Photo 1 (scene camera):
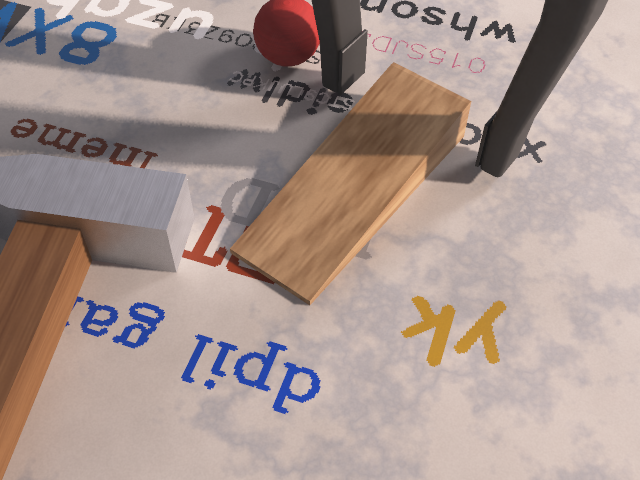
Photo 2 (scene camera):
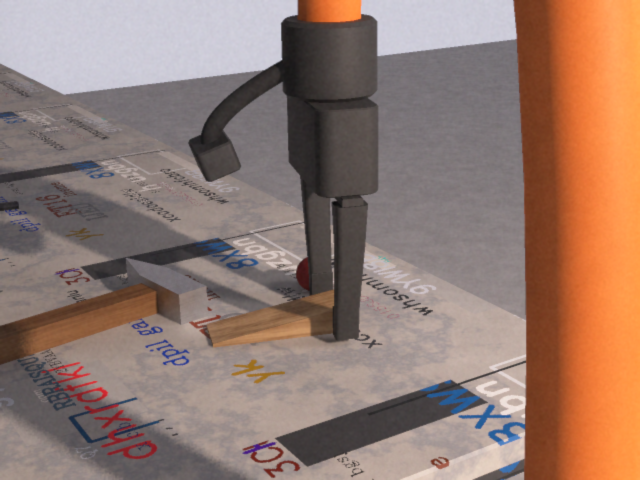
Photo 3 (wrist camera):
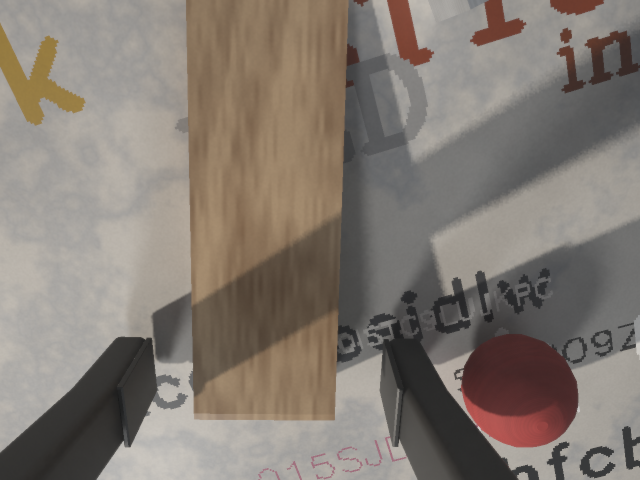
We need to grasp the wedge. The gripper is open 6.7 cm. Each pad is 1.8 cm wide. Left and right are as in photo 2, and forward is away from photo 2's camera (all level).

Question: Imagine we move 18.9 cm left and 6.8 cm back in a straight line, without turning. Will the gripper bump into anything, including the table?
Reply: Yes.
